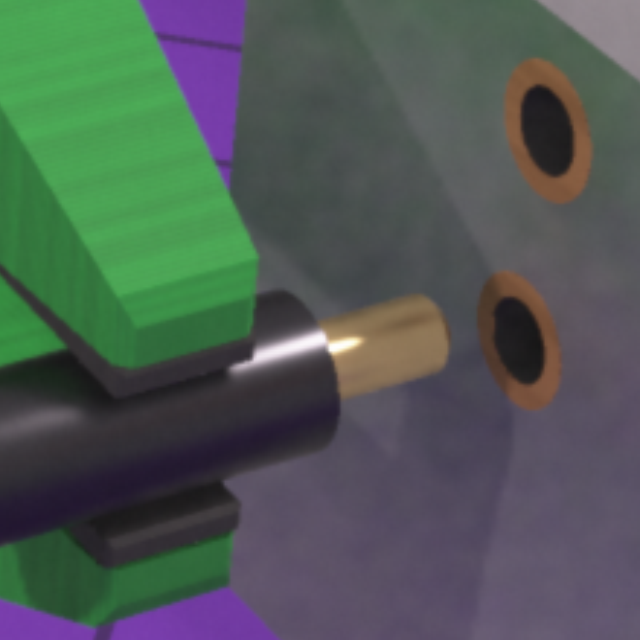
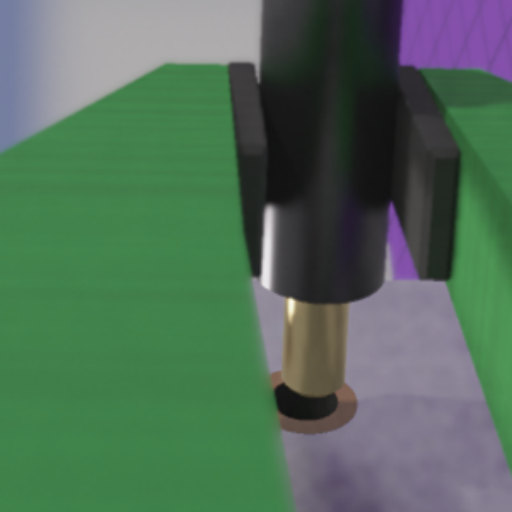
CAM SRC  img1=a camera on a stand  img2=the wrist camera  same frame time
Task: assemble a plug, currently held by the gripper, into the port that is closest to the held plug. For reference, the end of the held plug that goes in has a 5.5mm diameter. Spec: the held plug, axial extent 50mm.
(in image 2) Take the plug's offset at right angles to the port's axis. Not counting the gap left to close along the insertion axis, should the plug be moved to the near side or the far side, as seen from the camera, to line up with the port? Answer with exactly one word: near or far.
far
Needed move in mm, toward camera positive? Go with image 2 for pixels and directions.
-3.7 mm
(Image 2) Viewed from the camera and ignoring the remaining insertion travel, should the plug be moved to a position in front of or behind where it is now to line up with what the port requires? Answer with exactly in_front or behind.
behind
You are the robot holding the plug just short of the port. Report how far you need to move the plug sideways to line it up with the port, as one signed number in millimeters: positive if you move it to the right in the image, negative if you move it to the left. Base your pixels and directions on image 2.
-0.7 mm
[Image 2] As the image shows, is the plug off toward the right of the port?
Yes
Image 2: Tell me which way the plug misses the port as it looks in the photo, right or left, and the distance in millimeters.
Right, 0.7 millimeters
